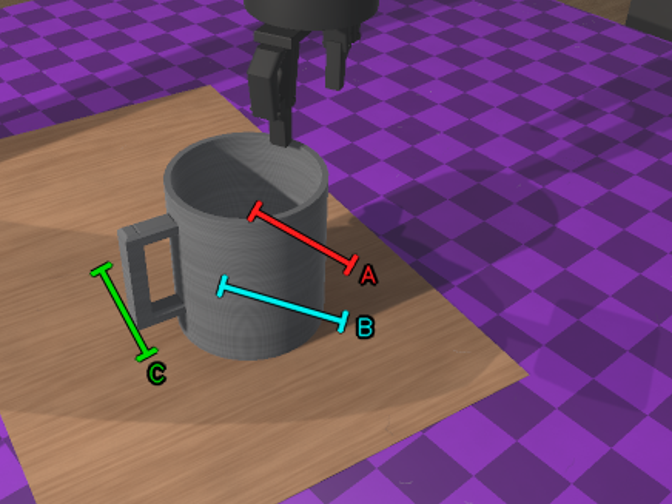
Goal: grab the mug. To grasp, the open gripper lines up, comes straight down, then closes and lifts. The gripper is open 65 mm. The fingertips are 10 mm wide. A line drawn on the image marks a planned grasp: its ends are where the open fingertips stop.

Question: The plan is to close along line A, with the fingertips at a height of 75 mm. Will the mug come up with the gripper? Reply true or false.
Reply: true
